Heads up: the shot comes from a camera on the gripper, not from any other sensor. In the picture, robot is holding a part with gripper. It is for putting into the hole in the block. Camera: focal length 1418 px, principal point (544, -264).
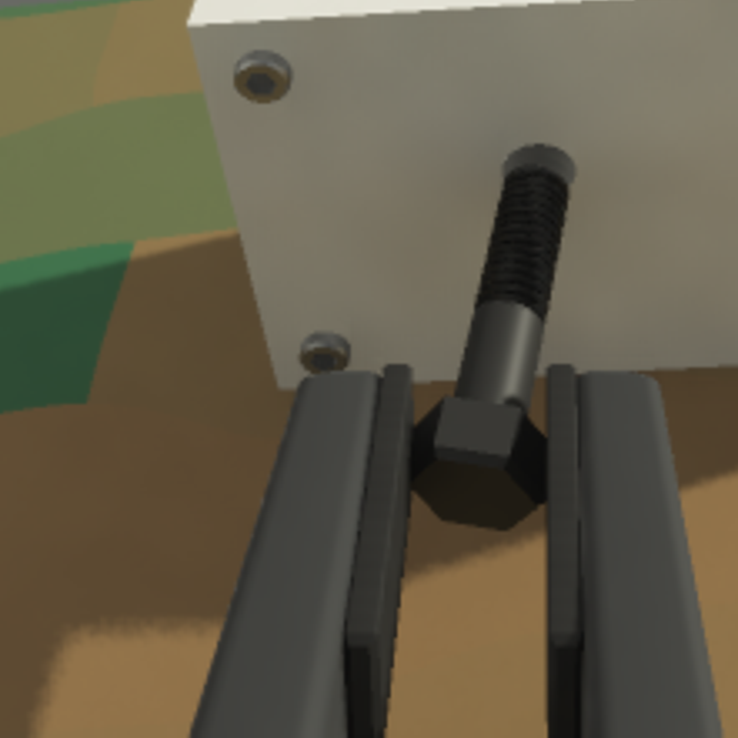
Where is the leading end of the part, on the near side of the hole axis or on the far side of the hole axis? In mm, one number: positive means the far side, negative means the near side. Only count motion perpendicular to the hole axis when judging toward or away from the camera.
0.0
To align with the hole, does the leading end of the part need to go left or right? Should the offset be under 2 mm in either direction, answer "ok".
ok
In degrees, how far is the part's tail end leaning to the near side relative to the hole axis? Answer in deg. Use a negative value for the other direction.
-5
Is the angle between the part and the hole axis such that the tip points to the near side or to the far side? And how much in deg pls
5 degrees to the near side
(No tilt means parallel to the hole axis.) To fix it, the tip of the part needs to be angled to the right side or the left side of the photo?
It needs to be angled to the left side.
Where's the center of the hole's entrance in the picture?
(538, 171)
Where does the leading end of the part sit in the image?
(536, 186)
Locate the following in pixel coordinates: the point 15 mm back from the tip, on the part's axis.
(504, 339)
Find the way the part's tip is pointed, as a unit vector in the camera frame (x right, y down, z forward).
[0.16, -0.54, 0.83]
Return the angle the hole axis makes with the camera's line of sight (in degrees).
45
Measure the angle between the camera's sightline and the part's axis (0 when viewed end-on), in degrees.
51
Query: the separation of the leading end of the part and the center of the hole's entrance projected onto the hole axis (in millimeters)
1.7
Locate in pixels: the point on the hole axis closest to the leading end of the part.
(538, 186)
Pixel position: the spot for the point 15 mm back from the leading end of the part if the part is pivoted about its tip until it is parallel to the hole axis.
(536, 331)
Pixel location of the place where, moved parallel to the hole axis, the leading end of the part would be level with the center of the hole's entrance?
(536, 171)
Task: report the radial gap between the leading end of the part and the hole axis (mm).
0.2
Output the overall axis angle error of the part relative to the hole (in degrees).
11
